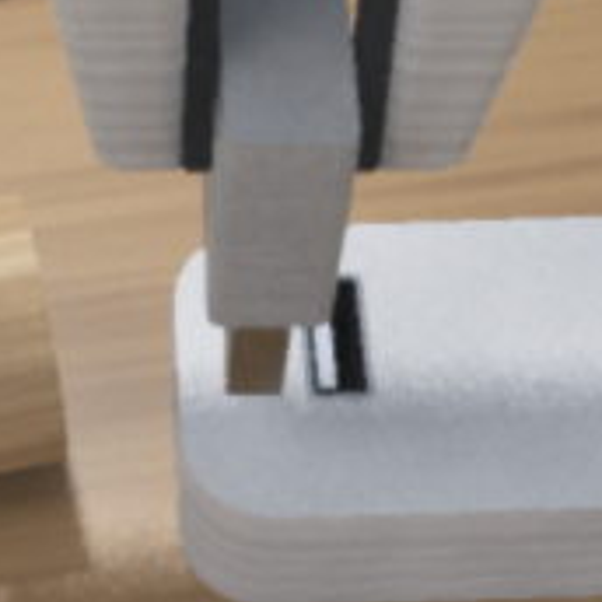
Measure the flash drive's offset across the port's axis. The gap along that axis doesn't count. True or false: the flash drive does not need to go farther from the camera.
False
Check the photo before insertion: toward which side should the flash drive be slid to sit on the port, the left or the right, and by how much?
The right, 6.9 mm
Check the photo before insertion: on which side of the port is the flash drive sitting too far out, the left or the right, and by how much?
The left, 6.9 mm
